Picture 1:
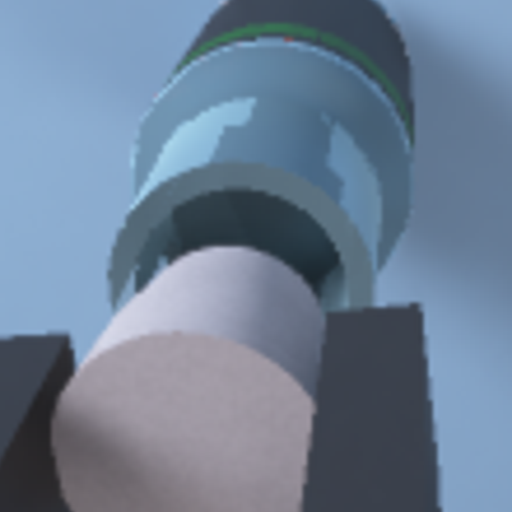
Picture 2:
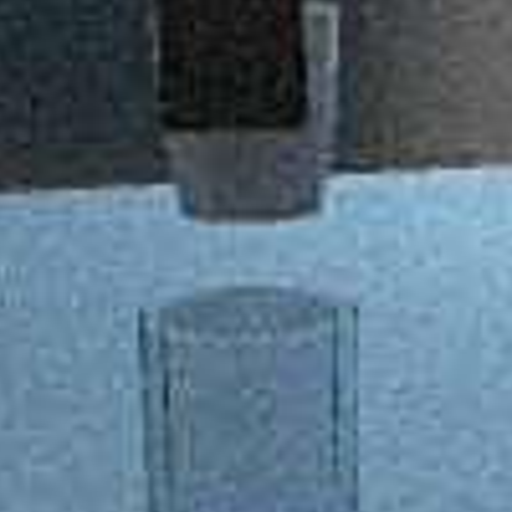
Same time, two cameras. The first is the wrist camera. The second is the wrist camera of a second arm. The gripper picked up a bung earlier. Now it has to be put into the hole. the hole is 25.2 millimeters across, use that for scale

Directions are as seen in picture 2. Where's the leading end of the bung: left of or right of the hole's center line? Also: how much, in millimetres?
1.0 mm right

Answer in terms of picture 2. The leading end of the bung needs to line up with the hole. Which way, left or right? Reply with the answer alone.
Left

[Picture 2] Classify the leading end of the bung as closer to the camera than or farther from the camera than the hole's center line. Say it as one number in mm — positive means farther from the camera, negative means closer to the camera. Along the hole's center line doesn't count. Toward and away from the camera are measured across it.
-1.0

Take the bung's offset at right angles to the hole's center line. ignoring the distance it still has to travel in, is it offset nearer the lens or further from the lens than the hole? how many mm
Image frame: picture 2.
nearer the lens, 1.0 mm

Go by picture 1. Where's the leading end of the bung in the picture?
(232, 333)

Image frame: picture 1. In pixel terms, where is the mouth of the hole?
(240, 289)

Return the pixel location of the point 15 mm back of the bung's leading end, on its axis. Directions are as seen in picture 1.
(211, 396)

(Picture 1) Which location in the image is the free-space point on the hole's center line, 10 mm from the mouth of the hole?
(230, 323)

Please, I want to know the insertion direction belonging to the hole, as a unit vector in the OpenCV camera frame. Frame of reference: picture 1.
[0.05, -0.21, 0.98]

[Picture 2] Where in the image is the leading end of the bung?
(252, 209)

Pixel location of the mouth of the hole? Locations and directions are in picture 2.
(248, 313)

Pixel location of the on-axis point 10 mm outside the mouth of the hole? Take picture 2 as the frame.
(246, 245)

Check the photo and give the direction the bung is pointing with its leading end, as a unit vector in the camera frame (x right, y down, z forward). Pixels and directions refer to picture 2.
[0.02, 0.97, 0.23]

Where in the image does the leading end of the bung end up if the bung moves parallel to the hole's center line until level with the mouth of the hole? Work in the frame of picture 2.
(255, 314)

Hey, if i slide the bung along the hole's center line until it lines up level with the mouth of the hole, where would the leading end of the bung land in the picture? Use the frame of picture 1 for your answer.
(247, 281)
